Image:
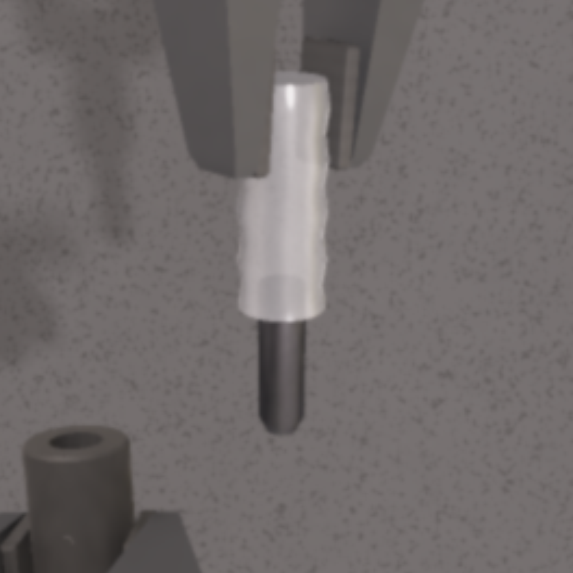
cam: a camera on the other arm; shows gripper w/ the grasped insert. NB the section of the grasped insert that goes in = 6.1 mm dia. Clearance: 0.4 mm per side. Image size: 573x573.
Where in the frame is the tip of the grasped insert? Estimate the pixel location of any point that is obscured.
[281, 429]
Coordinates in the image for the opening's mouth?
[75, 440]
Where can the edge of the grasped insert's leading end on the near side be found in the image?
[282, 435]
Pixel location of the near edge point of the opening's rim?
[74, 449]
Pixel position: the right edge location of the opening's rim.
[103, 439]
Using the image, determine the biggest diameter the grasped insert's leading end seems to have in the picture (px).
30 px
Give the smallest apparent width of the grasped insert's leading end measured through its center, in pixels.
13 px
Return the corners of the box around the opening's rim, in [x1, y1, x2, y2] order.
[48, 432, 103, 449]
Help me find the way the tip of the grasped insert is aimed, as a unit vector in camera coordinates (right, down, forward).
[-0.03, 0.90, 0.44]
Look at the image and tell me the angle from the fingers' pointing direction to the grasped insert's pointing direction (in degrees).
4°
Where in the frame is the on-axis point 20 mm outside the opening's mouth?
[63, 287]
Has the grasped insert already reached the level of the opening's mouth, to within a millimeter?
yes
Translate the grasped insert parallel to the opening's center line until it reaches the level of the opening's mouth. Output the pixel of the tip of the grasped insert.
[281, 432]
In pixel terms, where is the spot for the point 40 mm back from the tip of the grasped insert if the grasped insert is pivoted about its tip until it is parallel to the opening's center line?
[274, 113]
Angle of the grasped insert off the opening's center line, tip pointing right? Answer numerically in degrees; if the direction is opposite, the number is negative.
-1
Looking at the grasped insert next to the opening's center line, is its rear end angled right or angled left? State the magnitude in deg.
right, 1°
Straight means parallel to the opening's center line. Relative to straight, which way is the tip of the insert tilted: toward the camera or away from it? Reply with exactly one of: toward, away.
away
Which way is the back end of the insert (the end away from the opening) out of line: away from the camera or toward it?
Toward it
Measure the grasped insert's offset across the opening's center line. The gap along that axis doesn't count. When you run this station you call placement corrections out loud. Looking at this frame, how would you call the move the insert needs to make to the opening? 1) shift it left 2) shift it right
1
